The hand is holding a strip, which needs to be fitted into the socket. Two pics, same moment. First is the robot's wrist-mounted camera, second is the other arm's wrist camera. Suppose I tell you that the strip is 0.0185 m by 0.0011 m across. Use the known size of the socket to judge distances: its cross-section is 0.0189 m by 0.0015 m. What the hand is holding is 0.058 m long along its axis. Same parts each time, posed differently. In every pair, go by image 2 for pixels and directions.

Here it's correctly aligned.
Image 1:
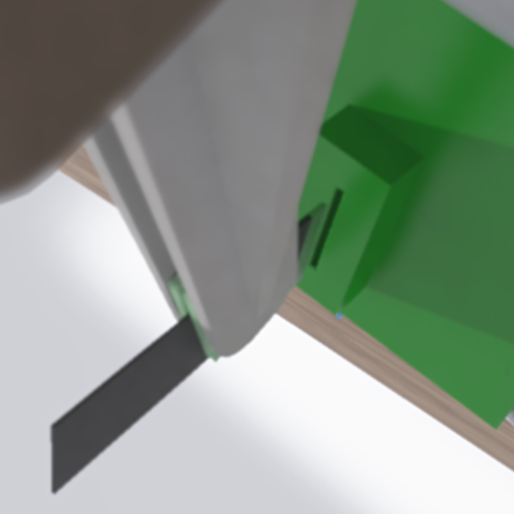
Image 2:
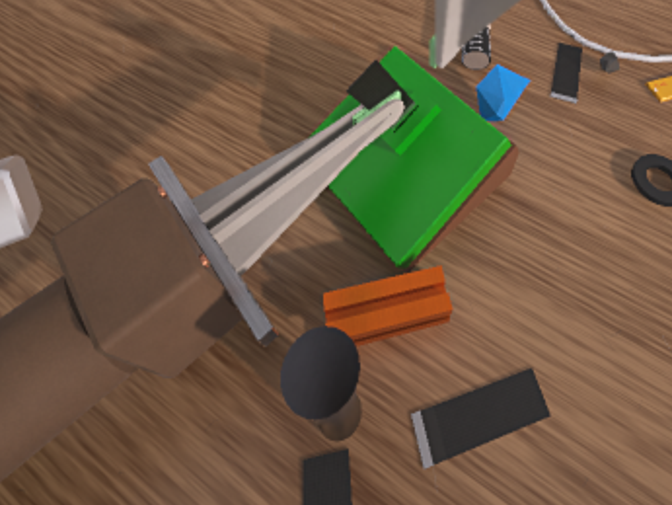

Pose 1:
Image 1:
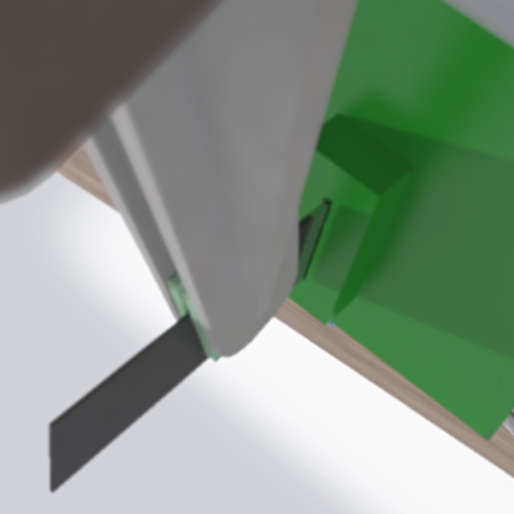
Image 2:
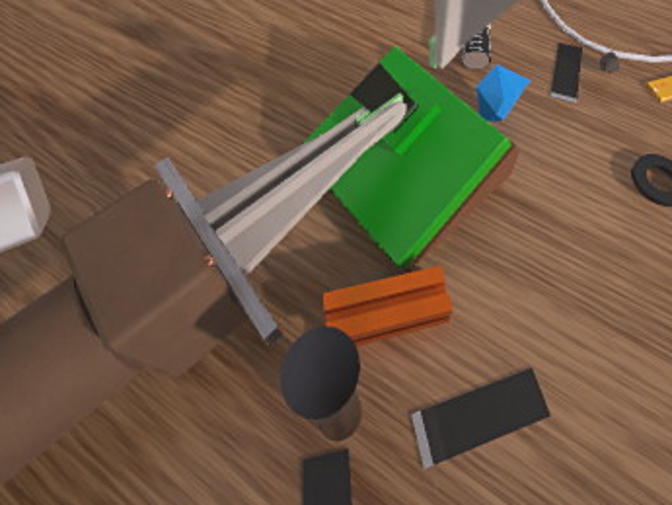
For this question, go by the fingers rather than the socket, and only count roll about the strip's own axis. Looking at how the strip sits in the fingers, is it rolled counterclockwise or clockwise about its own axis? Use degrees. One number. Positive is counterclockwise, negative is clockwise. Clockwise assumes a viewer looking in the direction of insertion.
0
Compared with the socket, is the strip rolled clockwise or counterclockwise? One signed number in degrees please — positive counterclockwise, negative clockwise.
0
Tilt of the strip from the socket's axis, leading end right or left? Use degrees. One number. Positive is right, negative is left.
0
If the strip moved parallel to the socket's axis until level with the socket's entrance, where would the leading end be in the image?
(405, 118)

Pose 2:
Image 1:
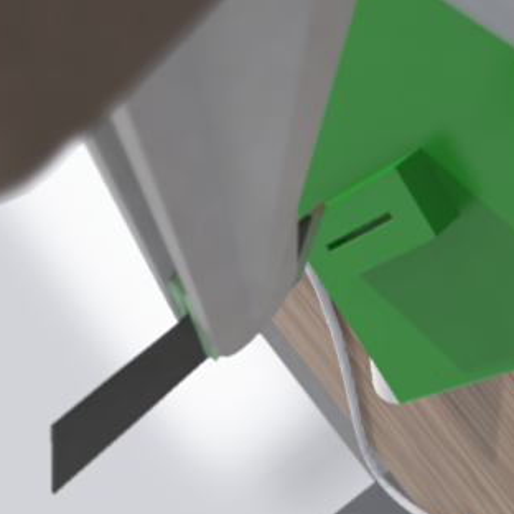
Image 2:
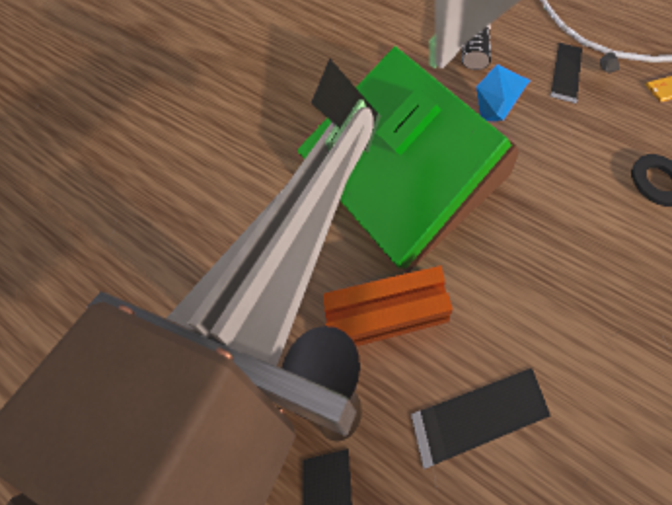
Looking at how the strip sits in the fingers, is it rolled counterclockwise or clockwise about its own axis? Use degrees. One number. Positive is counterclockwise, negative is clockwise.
0
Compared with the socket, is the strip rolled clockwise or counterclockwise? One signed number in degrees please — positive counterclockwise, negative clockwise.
+29
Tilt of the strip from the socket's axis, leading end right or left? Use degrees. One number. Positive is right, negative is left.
-1
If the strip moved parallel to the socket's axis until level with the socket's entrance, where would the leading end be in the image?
(393, 148)

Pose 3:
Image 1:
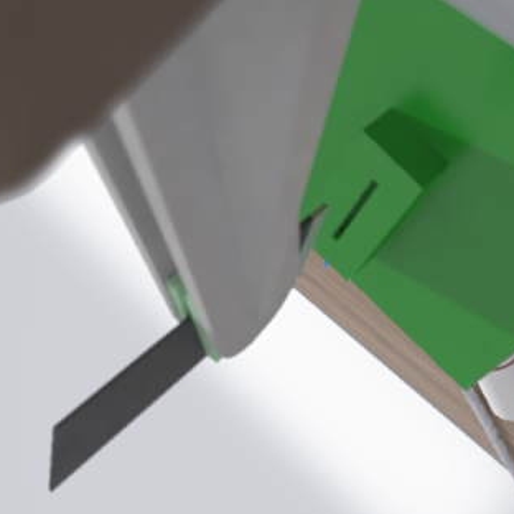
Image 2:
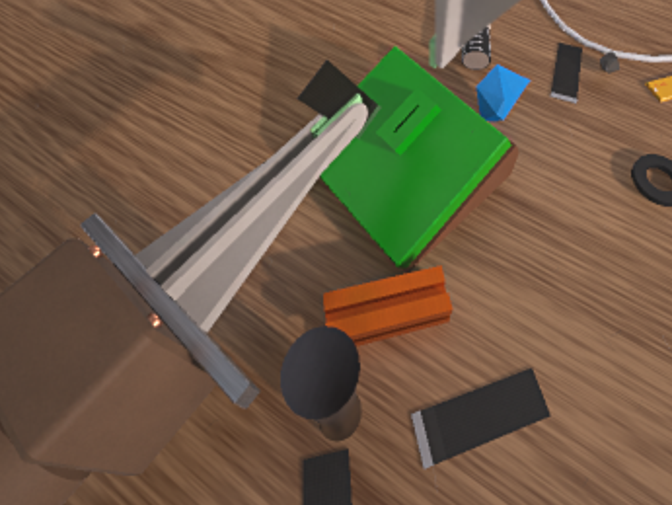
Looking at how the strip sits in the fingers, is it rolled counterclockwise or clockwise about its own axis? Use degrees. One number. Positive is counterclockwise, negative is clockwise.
-3
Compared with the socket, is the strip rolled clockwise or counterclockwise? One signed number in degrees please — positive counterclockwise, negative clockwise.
+9
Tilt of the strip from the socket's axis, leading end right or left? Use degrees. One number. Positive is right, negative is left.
0
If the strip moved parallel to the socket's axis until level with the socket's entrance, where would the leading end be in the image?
(386, 136)

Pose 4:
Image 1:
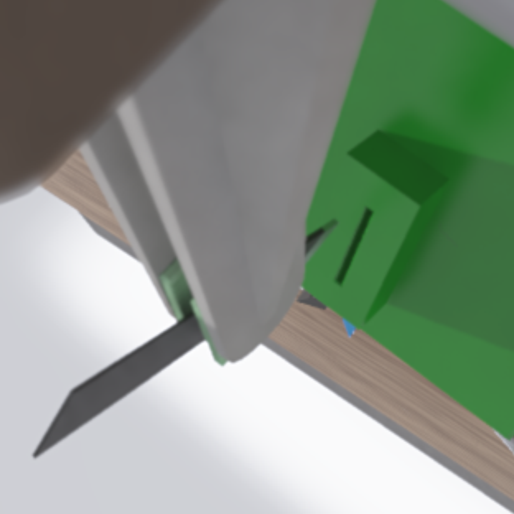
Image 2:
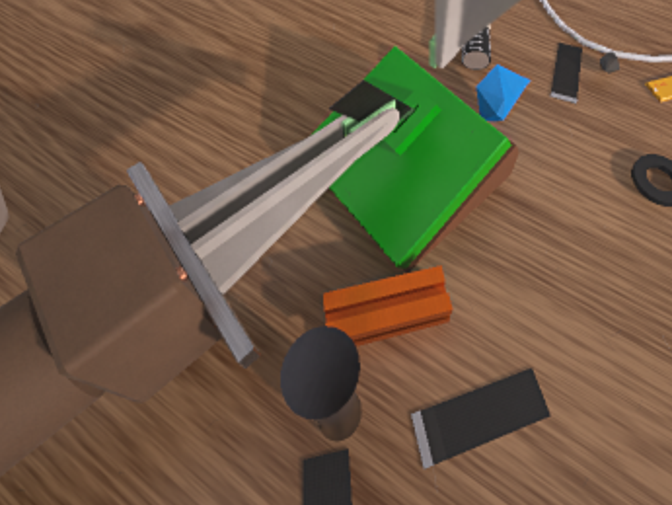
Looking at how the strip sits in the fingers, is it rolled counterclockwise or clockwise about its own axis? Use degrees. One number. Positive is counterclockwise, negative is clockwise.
-13
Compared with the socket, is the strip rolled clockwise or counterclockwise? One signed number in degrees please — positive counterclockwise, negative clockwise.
-12
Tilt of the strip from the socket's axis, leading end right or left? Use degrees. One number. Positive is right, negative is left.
+4
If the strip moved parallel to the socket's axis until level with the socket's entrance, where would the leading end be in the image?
(406, 126)
